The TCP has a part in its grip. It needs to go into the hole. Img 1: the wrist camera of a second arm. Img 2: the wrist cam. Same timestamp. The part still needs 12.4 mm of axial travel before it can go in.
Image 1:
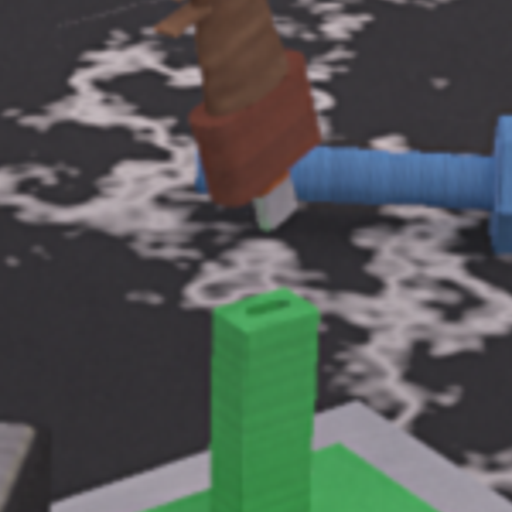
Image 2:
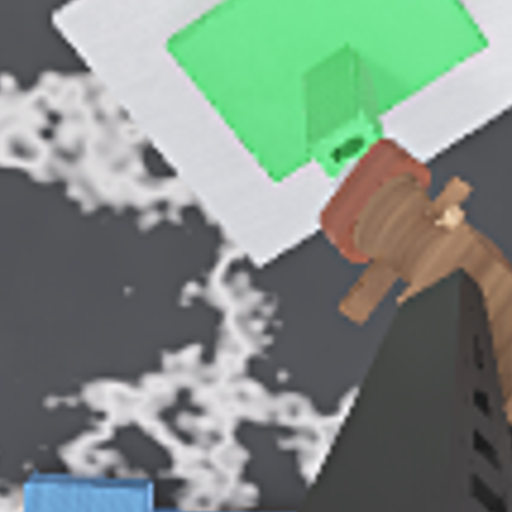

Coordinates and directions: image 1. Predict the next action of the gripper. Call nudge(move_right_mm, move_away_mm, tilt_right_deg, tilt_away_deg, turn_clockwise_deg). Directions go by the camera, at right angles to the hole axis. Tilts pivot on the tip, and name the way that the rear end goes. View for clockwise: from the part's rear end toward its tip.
nudge(-1.1, 2.1, 13, 9, 14)
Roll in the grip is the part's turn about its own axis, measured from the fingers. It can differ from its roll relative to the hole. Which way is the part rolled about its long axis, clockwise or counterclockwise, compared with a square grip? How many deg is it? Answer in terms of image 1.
Hard to tell from this view: probably between 8 degrees clockwise and 25 degrees counterclockwise. I'd look again from closer, or from another side.
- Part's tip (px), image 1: [278, 216]
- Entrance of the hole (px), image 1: [266, 306]
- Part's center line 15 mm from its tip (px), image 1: [250, 101]
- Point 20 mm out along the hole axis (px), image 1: [271, 145]
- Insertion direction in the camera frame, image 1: [-0.06, 0.89, 0.46]
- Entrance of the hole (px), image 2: [347, 149]
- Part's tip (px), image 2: [347, 173]
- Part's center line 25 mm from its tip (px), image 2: [406, 233]
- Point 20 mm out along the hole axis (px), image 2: [358, 211]
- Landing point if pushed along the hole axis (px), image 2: [341, 136]
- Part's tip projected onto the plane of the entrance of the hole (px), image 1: [275, 315]
